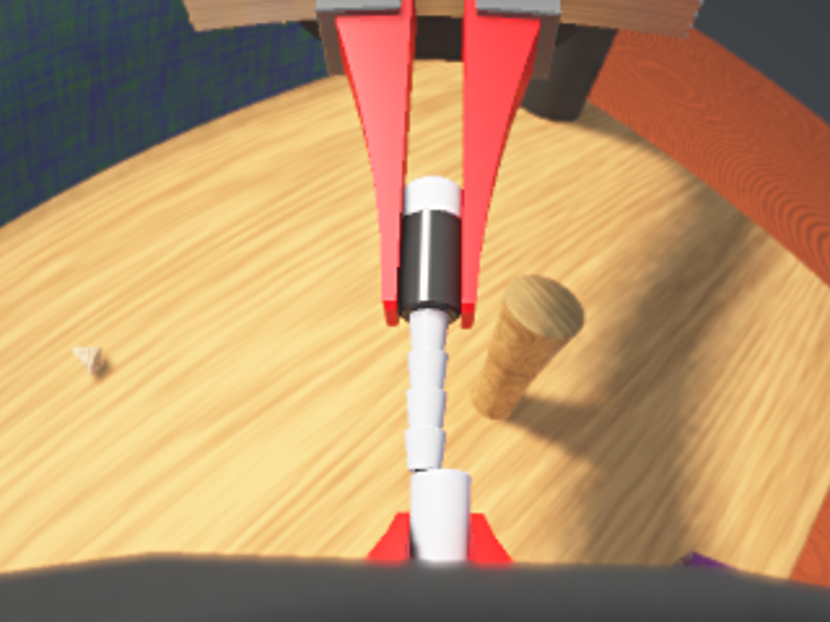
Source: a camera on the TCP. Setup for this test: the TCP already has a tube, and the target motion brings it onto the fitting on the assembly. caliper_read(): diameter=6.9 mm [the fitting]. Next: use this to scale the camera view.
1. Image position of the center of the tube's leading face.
[441, 474]

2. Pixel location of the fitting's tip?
[424, 470]

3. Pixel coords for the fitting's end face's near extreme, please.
[424, 467]

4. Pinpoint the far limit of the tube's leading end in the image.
[441, 479]

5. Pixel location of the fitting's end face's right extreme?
[441, 471]

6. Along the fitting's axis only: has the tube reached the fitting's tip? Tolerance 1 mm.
yes

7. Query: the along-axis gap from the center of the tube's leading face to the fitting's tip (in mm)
0 mm

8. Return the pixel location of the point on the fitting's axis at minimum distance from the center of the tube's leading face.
[424, 471]

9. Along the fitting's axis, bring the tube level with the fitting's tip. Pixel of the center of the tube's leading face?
[441, 473]

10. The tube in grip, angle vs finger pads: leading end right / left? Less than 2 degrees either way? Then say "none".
none

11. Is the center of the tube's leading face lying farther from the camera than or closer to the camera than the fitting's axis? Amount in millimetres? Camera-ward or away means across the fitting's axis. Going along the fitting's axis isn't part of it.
Unclear from this view: probably between 5 mm closer and 5 mm farther. I'd look again from closer, or from another side.

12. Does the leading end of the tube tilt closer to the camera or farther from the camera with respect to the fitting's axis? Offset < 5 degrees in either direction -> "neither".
neither
